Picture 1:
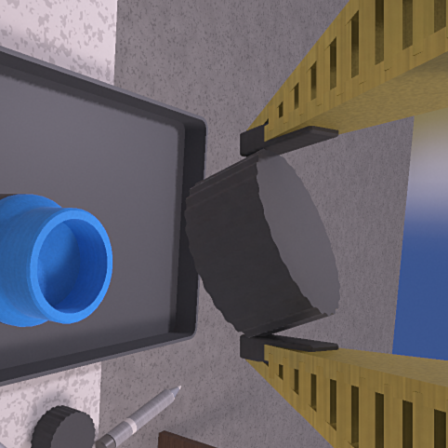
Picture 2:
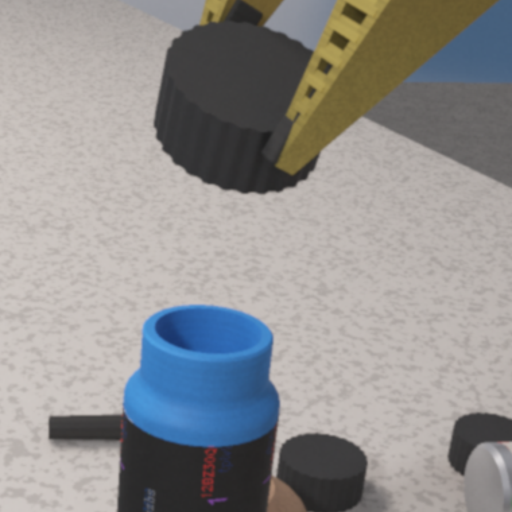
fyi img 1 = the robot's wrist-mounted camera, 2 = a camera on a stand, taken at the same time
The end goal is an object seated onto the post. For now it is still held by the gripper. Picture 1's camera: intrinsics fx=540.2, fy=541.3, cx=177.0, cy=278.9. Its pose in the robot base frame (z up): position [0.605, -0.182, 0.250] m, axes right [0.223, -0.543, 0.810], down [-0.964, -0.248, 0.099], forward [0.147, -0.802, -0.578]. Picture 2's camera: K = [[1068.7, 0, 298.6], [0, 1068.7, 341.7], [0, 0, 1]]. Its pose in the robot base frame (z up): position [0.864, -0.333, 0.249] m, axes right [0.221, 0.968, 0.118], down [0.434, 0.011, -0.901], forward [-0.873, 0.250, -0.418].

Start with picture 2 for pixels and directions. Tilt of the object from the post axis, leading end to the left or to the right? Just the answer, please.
left
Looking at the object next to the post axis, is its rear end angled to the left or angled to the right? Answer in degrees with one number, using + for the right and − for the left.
+7.5
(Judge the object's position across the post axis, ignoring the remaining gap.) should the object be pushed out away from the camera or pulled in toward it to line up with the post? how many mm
pushed out away from the camera, 5.7 mm
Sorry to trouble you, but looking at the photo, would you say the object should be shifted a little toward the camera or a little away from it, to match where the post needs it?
away
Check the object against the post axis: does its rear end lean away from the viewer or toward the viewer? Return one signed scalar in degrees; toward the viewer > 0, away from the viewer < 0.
+24.1
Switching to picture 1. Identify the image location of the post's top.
(74, 266)
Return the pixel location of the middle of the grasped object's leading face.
(233, 258)
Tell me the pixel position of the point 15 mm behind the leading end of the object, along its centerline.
(293, 233)
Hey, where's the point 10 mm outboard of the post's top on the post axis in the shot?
(100, 269)
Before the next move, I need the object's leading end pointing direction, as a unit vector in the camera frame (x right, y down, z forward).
[-0.80, 0.33, 0.50]
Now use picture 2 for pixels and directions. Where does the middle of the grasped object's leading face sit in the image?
(237, 136)
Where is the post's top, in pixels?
(208, 330)
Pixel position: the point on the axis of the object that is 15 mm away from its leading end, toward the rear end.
(251, 82)
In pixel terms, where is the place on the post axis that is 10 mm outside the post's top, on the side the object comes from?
(212, 293)
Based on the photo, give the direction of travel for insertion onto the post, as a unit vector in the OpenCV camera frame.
[-0.12, 0.90, 0.42]
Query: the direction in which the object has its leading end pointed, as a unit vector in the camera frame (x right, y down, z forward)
[-0.25, 0.63, 0.73]
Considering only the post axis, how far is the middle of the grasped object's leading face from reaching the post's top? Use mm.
51.0 mm
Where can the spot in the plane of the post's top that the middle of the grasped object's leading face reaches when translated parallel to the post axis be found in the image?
(217, 340)
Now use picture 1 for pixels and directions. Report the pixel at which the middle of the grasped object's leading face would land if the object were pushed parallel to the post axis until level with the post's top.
(76, 244)
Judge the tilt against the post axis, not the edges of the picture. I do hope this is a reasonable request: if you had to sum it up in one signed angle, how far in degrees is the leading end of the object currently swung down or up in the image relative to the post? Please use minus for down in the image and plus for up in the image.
-25.1°
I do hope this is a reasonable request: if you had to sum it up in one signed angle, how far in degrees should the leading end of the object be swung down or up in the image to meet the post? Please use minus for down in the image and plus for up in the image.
+25.1°
